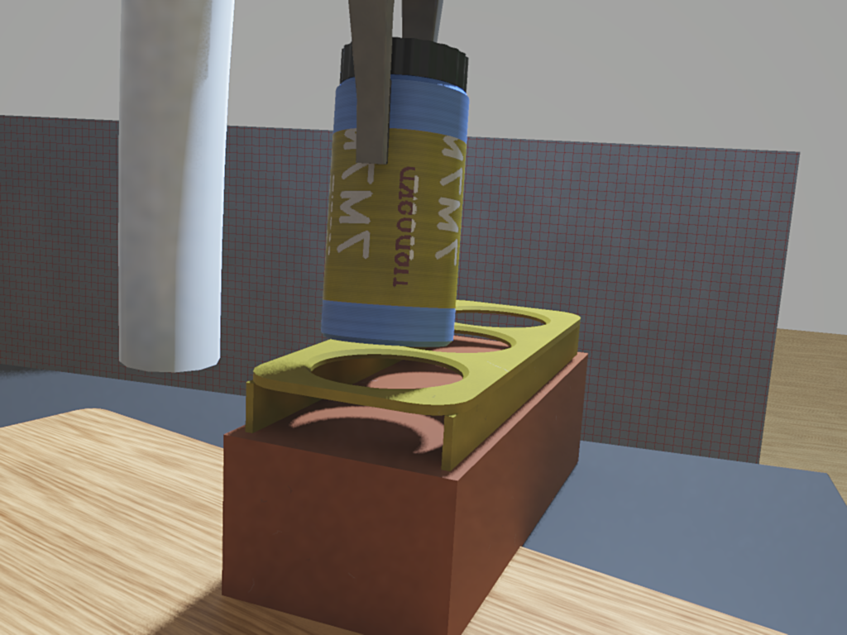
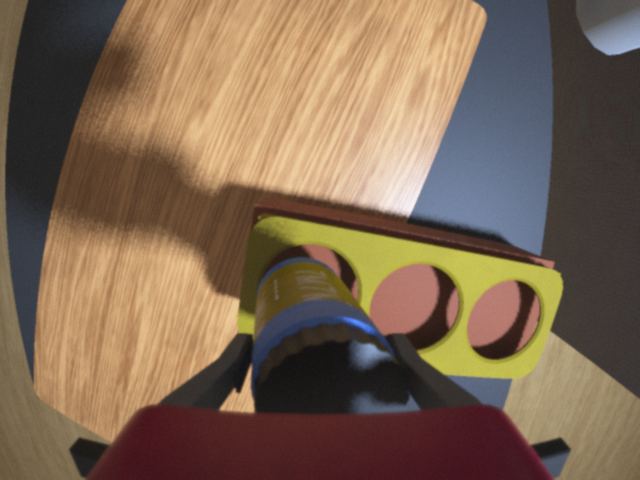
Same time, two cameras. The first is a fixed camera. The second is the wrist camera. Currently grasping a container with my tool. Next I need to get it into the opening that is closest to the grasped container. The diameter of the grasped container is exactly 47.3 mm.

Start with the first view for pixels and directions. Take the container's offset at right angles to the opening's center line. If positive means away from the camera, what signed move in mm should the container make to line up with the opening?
+4.2 mm
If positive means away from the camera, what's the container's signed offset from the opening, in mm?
-4.2 mm
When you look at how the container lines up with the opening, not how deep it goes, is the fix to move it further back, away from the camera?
Yes
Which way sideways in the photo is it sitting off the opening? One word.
left
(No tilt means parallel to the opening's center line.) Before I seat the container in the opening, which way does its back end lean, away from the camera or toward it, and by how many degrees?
Away from the camera, by 8 degrees.
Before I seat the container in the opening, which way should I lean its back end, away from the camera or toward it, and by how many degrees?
Toward the camera, by 8 degrees.
